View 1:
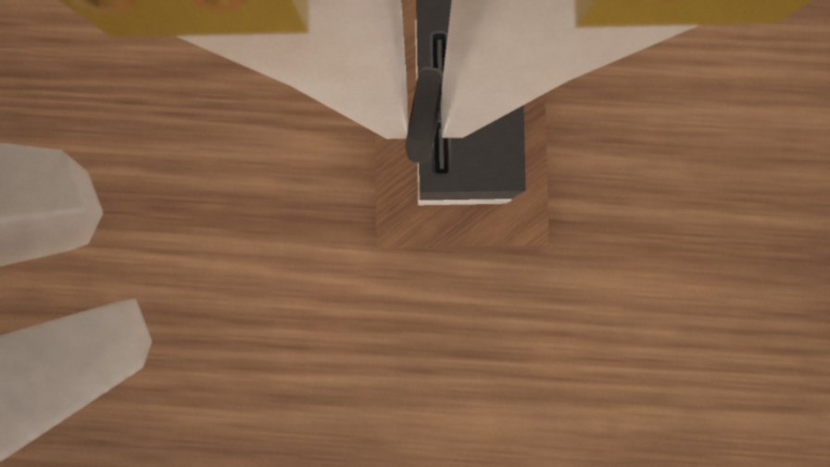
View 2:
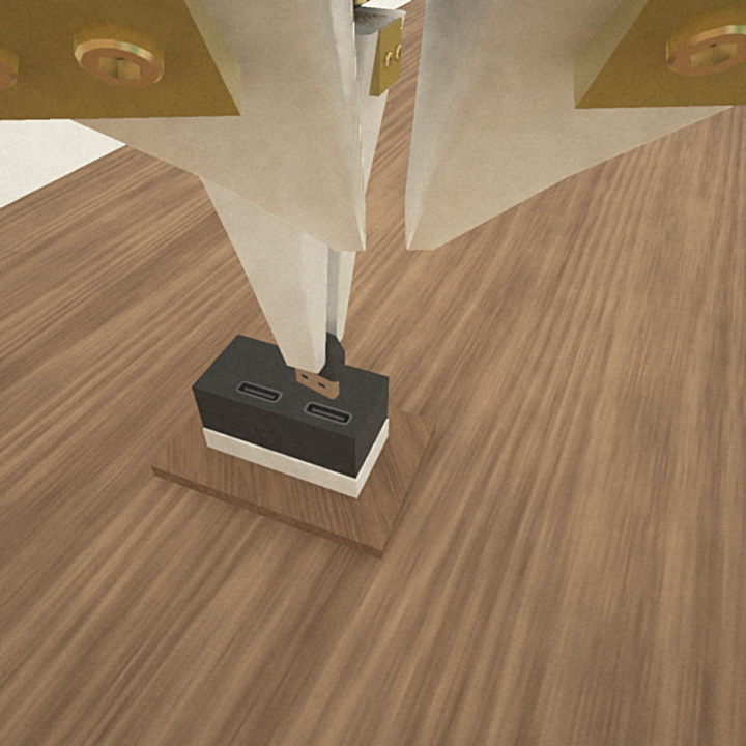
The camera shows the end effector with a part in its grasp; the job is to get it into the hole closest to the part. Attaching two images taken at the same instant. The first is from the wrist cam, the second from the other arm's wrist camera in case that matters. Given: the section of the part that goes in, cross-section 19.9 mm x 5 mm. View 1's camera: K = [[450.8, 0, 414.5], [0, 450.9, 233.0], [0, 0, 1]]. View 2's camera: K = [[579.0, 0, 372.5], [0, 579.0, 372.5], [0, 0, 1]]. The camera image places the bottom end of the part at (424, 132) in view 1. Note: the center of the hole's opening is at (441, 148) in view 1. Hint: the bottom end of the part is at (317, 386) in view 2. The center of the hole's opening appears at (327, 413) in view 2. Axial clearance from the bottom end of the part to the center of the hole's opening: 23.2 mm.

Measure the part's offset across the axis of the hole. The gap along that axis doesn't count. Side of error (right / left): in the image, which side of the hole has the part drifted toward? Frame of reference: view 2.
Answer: Left
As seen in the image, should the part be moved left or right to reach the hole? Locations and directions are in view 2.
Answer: Right
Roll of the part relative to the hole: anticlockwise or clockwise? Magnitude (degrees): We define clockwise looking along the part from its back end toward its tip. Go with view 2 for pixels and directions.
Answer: 11 degrees clockwise
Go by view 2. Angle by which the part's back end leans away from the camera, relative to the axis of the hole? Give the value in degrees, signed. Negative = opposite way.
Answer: -1
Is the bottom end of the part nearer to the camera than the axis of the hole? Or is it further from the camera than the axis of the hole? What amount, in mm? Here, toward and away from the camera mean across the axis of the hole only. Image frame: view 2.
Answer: 5.8 mm nearer
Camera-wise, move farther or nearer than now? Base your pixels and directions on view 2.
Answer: Farther
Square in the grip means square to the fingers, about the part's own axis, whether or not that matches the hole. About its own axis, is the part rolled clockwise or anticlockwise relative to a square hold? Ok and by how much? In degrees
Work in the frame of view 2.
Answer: 11 degrees clockwise
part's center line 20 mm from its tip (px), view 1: (424, 115)
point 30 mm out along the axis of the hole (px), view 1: (445, 127)
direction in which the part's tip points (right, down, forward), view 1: [0.02, 0.02, 1.00]
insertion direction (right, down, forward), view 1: [0.01, 0.04, 1.00]
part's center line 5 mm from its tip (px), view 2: (317, 378)
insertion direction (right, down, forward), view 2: [-0.01, 0.72, 0.69]
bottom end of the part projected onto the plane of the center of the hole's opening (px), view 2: (320, 423)
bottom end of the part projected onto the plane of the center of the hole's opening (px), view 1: (424, 147)
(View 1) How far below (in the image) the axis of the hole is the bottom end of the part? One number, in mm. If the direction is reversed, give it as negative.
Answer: -0.2
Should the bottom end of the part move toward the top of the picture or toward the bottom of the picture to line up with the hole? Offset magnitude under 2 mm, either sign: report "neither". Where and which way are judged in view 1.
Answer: neither
